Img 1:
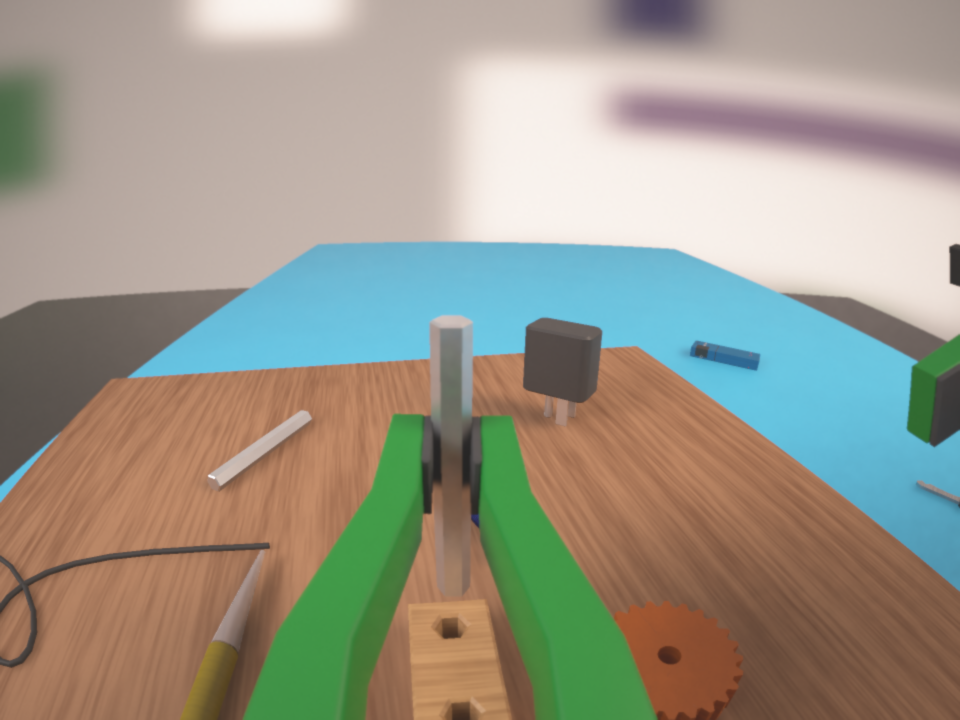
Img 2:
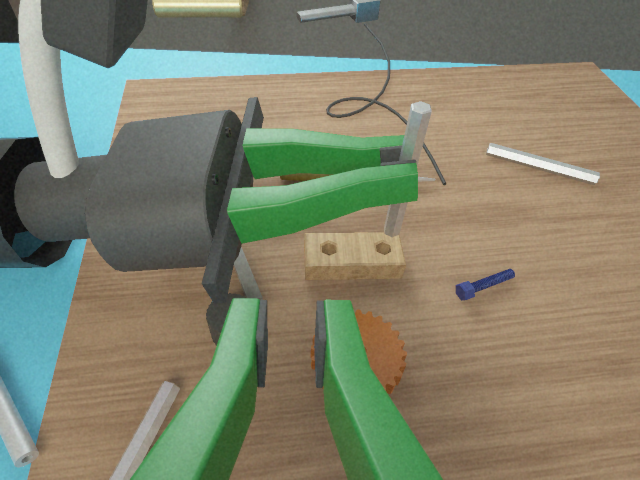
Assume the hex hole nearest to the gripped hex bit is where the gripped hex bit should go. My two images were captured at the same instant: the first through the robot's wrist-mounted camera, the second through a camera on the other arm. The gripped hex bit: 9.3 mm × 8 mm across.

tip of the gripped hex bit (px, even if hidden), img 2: [391, 231]
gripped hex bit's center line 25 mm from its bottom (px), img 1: [452, 518]
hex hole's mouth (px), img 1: [451, 625]
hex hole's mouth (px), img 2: [383, 247]
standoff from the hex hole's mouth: 14.4 mm
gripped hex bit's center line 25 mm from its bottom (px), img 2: [399, 198]
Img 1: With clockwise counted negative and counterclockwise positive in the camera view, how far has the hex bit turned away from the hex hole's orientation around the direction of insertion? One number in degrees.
-5°
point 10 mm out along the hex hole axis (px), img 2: [386, 235]
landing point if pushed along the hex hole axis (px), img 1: [454, 620]
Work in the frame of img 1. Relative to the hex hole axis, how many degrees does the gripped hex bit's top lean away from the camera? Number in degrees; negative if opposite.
0
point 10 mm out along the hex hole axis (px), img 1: [450, 603]
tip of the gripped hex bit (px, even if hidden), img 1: [453, 587]
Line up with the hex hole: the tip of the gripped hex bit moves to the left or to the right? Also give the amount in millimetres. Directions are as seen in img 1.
1.0 mm left
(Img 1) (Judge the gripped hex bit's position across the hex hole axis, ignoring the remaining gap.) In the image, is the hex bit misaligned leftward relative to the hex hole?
No
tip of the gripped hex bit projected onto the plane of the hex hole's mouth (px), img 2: [387, 248]
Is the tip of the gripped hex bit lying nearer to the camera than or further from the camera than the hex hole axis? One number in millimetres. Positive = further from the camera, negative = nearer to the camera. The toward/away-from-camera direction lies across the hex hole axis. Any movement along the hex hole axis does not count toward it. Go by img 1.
+1.9
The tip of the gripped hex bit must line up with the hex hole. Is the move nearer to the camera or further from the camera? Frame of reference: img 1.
nearer
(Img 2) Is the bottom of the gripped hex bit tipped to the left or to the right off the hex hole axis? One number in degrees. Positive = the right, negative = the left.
0
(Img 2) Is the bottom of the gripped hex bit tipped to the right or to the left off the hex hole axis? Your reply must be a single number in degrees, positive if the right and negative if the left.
0
